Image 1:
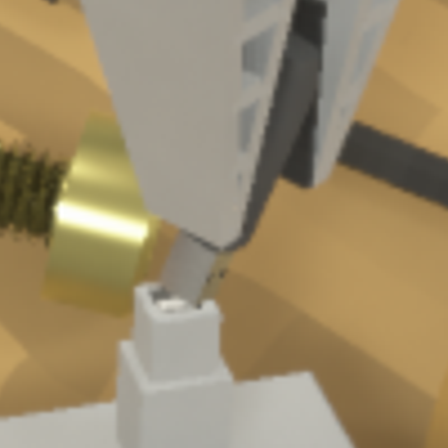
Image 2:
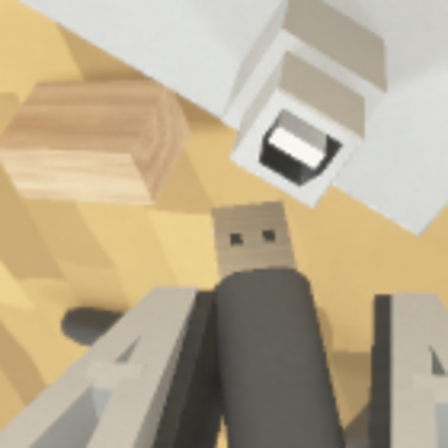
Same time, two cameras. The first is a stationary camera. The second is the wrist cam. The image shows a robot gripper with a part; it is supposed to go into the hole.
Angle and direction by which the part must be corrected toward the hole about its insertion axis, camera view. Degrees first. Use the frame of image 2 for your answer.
34° clockwise
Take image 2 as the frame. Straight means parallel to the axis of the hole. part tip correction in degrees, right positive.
15
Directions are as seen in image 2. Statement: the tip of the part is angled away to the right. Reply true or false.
false
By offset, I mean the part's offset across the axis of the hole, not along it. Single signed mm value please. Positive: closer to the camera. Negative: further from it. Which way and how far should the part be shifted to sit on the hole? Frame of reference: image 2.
7
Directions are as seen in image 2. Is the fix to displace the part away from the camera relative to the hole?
No
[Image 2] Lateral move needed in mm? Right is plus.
4 mm
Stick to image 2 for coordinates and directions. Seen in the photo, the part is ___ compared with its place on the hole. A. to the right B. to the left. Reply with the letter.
B
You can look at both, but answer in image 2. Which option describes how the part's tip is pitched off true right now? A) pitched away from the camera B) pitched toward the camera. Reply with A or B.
B
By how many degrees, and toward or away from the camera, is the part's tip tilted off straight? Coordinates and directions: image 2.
10 degrees, toward the camera.
